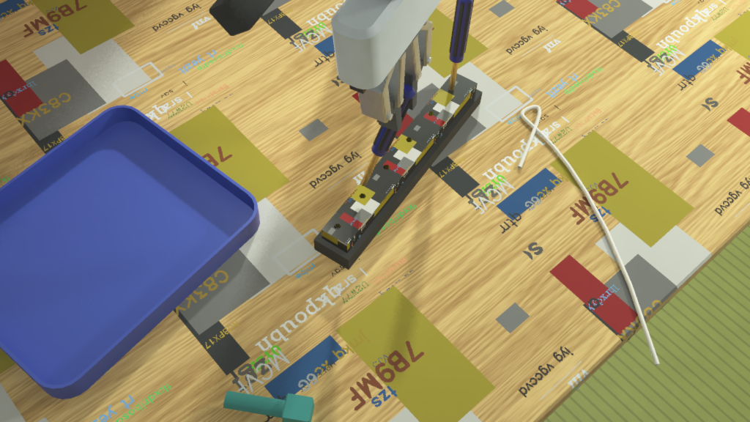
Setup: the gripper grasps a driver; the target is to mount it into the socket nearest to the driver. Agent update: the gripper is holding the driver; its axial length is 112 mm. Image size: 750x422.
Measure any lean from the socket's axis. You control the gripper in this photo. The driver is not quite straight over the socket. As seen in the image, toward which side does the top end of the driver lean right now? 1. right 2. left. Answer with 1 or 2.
1
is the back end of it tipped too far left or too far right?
right
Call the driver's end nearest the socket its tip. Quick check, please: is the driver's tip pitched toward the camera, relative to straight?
Yes
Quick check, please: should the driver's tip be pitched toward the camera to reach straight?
No
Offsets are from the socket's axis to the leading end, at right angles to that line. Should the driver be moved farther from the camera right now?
No
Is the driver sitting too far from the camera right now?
Yes
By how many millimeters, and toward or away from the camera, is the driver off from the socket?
4 mm away from the camera.
